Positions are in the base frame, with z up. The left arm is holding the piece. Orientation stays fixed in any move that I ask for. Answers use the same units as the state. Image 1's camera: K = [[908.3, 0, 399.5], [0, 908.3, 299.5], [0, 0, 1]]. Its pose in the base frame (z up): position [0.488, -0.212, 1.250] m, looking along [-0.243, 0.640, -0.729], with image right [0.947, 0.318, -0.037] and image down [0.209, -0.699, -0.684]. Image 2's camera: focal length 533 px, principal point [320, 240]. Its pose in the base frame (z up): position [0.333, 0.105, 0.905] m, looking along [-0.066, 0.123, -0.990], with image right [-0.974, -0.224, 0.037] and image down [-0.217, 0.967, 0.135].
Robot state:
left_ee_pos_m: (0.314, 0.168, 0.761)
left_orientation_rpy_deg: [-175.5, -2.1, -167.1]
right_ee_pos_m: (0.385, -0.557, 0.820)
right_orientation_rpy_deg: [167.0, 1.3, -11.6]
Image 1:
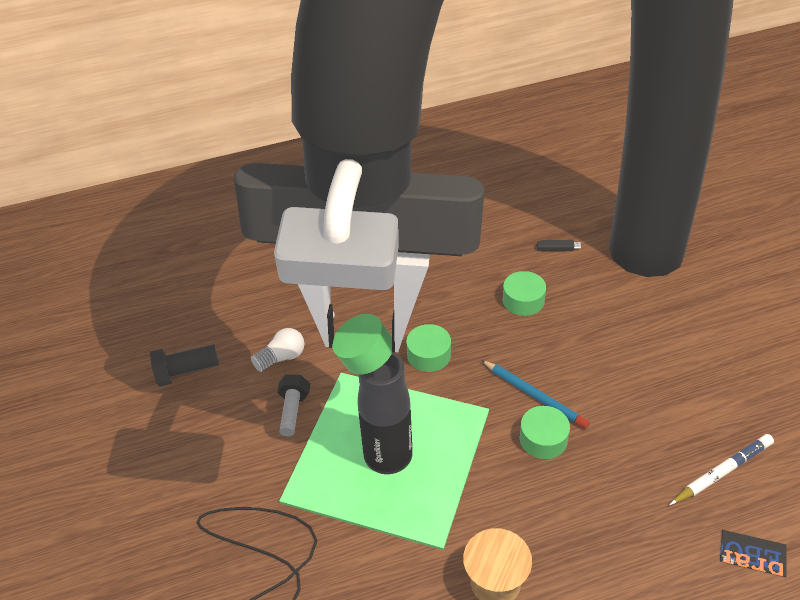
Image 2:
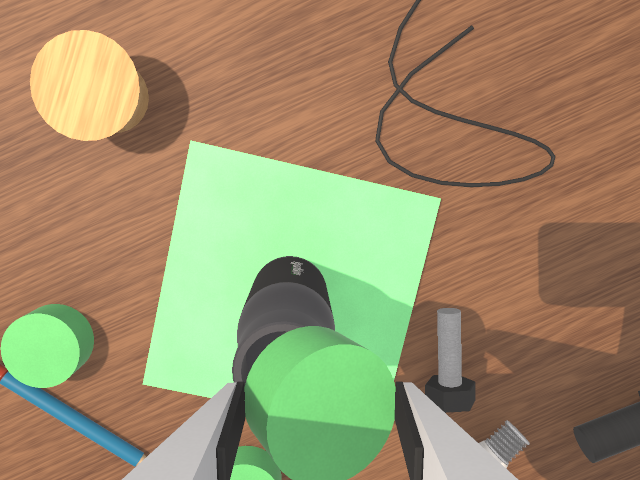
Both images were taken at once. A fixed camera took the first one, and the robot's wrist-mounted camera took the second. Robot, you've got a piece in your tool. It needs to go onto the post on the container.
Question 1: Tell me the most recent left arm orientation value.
[-175.5, -2.1, -167.1]
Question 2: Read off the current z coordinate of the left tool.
0.761
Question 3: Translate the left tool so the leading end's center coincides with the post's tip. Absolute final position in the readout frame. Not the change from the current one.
(0.321, 0.170, 0.745)
